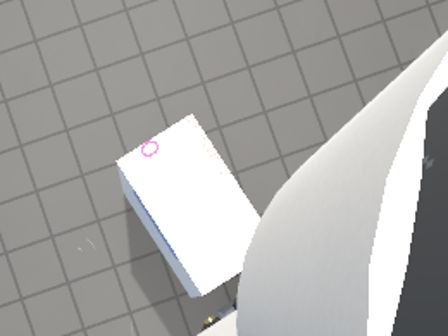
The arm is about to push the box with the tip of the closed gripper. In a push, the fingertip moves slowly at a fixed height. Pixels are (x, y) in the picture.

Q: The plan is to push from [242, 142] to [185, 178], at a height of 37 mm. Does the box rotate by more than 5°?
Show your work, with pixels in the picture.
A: In the picture, it goes mostly left.
The center of mass is at [191, 216].
The push's line passes above the center of mass.
Pushing left, above the center of mass, turns it counterclockwise.
Answer: Yes.
